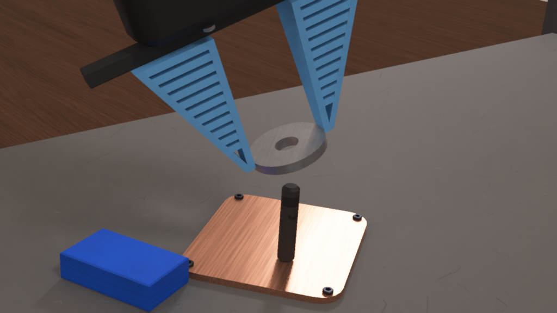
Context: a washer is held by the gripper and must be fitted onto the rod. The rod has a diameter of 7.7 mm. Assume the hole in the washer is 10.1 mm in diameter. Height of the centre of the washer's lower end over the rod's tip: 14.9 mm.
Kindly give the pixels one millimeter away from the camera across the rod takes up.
1.0
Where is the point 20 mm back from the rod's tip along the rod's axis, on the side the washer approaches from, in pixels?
(294, 141)
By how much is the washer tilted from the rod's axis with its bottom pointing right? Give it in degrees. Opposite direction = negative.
19
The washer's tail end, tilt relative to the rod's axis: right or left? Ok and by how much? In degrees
Left, 19°
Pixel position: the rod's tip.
(291, 185)
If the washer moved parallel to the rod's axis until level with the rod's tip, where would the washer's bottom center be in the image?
(287, 185)
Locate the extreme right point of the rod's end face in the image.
(297, 186)
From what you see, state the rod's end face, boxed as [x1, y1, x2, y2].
[285, 182, 297, 188]
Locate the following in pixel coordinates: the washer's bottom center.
(289, 152)
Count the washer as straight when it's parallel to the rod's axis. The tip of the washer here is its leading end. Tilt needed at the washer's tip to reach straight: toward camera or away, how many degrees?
Toward, 10°
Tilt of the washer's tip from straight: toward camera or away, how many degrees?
Away, 10°
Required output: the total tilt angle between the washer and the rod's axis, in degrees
22°
